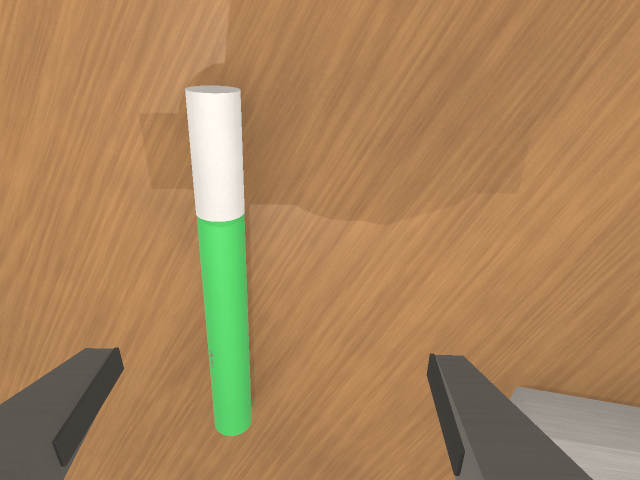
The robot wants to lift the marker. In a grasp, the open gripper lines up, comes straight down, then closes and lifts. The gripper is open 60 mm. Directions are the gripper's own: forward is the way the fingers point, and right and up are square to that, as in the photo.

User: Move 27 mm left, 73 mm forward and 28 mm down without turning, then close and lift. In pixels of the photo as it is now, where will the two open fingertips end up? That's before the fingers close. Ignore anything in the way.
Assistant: (146, 282) and (306, 285)

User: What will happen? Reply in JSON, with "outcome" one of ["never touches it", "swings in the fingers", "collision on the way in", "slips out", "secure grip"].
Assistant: {"outcome": "secure grip"}
